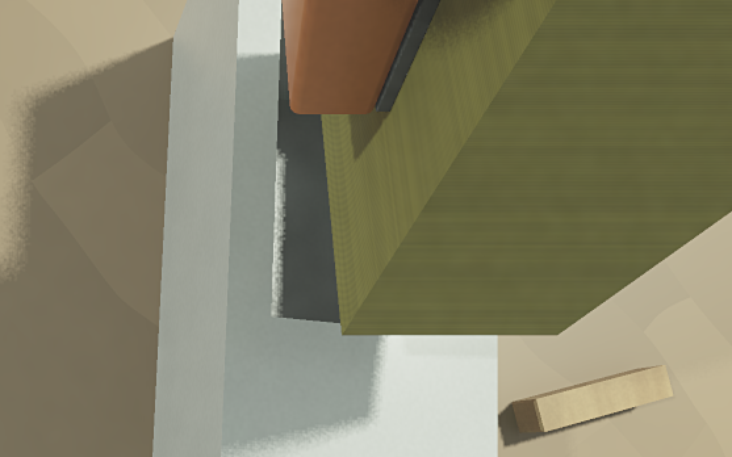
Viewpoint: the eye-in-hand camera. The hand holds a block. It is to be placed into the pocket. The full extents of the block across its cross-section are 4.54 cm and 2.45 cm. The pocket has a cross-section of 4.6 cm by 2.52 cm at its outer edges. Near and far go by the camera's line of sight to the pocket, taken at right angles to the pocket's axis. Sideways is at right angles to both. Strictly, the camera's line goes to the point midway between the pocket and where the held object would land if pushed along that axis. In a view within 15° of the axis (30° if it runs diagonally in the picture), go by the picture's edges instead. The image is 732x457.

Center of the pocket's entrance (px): [360, 165]
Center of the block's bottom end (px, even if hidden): [422, 171]
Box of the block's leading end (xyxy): [317, 35, 546, 332]
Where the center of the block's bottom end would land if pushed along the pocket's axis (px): [377, 203]
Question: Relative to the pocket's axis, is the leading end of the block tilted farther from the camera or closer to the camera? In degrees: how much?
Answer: Farther, 1°
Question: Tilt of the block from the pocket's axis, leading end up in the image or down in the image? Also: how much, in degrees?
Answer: Down, 18°
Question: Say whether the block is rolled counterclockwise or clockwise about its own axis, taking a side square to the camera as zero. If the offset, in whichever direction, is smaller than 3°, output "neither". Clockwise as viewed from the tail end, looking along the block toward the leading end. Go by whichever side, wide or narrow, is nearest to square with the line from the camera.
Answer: Counterclockwise
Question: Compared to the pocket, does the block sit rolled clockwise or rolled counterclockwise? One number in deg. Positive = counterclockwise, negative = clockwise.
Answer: 1
